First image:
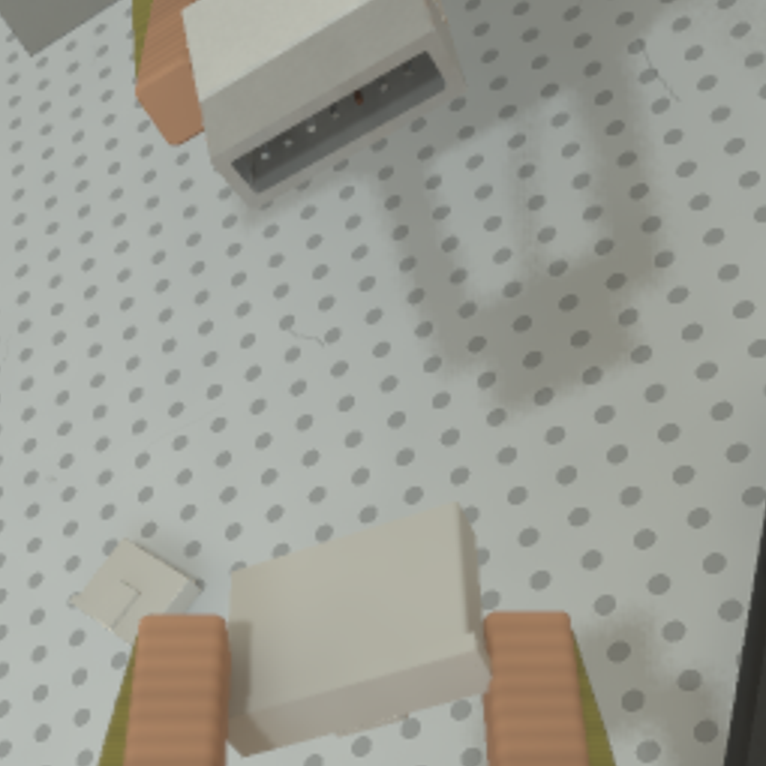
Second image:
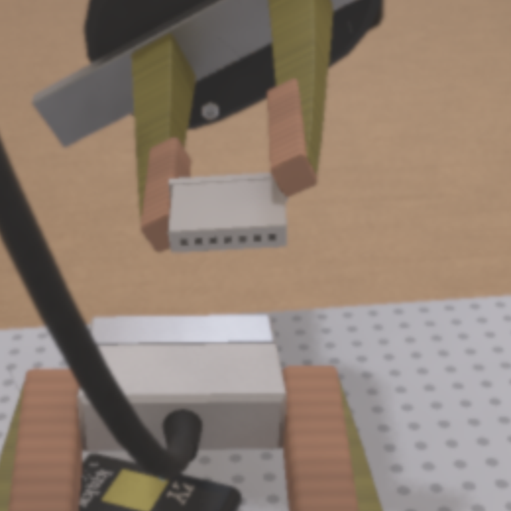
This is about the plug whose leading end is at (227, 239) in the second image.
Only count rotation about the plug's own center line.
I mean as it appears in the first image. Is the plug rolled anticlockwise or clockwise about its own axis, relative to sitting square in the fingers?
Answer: Anticlockwise
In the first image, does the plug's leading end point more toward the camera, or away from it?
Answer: Away
